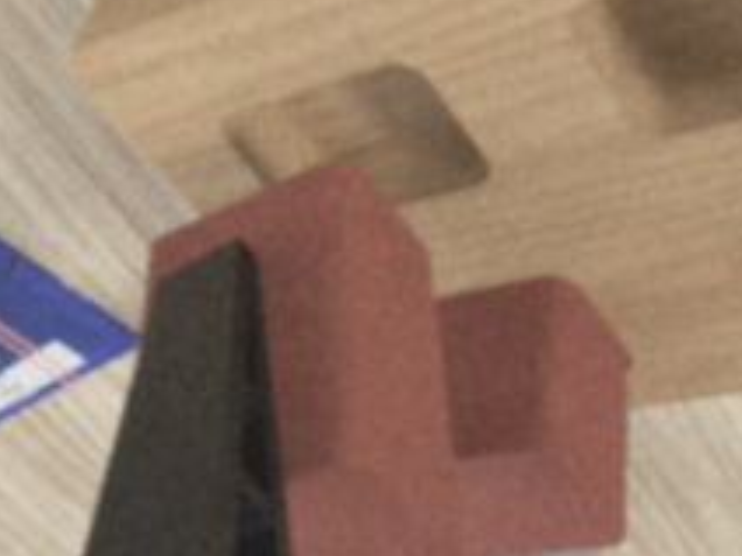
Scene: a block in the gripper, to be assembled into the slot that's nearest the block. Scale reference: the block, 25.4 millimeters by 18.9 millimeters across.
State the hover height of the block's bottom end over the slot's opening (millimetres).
13.2
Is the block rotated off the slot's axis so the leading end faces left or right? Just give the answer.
Left
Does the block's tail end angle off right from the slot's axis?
Yes
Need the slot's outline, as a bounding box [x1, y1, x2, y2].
[208, 55, 502, 230]
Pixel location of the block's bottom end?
x=288, y=254
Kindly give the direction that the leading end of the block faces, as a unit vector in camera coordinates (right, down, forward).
[0.04, -0.59, 0.81]
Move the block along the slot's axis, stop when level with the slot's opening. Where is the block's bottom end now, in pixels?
x=312, y=161
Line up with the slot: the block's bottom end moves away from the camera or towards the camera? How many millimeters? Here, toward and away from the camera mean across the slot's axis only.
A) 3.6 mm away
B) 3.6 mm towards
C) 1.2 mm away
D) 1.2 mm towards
B
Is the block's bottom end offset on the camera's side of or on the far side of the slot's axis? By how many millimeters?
3.6 mm to the far side
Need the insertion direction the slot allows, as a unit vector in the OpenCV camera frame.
[0.24, -0.64, 0.73]
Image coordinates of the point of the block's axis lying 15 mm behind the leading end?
x=288, y=372
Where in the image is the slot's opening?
x=352, y=149
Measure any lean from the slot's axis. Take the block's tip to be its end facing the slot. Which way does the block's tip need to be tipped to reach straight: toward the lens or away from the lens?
Toward the lens, by 6°.
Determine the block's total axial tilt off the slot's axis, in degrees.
12
